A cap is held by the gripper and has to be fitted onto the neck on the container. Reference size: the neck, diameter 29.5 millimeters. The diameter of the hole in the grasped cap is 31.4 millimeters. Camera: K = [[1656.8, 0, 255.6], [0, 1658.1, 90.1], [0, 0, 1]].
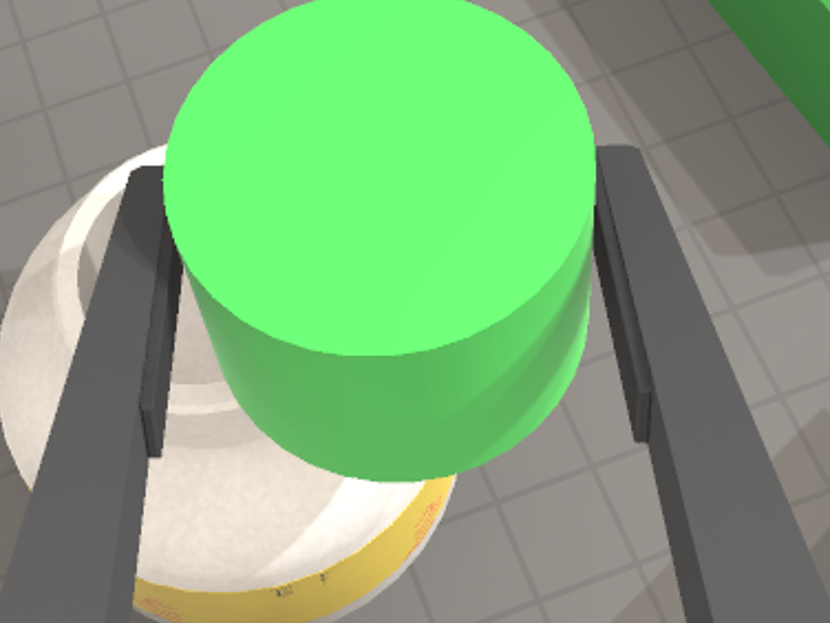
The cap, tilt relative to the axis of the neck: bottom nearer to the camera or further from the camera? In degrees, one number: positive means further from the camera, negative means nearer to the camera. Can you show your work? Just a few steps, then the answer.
If it were straight, the cap would be seen about 24° from end-on
It's seen about 28° from end-on
Its tail end leans 28 - 24 = 4° further from the camera, so its bottom points nearer to the camera
Answer: -4
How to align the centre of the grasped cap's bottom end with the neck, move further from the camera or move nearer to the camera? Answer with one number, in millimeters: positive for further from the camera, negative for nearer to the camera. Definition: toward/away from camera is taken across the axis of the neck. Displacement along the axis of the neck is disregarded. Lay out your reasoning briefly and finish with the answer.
Bottom at (397, 305), neck at (199, 266)
Gap along the axis ≈ 3.0 mm
Pushed straight on, it lands at (398, 318)
Its miss has a component of 90.8 px nearer to the camera
Scale that way ≈ 9.57 px/mm
Offset = 90.8 / 9.57 = 9.5 mm
Answer: +9.5
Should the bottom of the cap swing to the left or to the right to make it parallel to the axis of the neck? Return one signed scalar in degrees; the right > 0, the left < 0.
-1
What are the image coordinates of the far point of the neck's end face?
(178, 143)
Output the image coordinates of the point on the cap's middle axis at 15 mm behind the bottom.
(385, 222)
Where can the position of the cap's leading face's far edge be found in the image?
(360, 152)
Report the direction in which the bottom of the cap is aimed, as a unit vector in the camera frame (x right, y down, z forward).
[0.14, 0.57, 0.81]
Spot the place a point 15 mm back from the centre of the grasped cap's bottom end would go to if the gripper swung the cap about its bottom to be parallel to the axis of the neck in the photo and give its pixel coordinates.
(391, 233)
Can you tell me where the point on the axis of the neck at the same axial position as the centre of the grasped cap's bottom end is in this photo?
(195, 253)
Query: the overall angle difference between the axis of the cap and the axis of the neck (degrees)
4
